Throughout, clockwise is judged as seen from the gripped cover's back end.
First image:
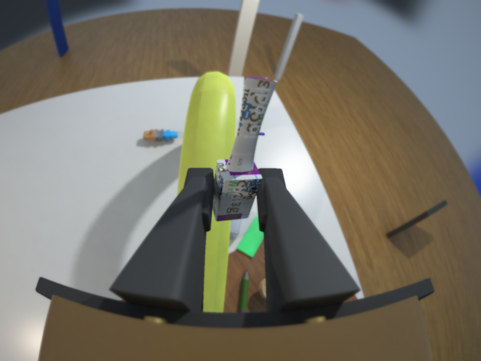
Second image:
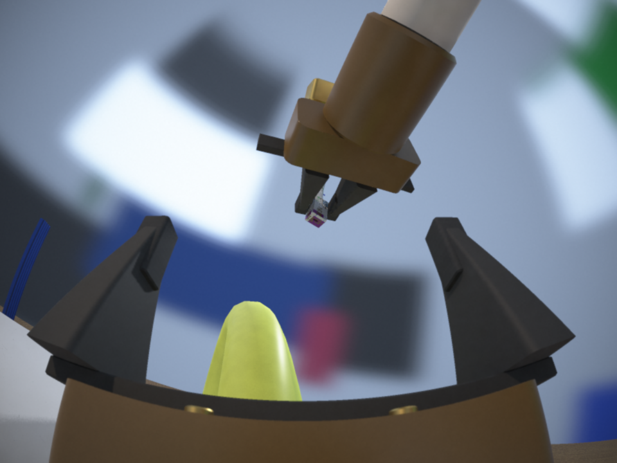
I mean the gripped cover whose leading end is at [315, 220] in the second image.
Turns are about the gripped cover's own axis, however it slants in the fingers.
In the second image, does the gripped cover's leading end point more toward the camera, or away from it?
toward

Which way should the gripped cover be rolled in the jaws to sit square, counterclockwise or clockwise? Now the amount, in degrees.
clockwise, 15°

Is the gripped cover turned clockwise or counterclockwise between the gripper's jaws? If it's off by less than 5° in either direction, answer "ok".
counterclockwise
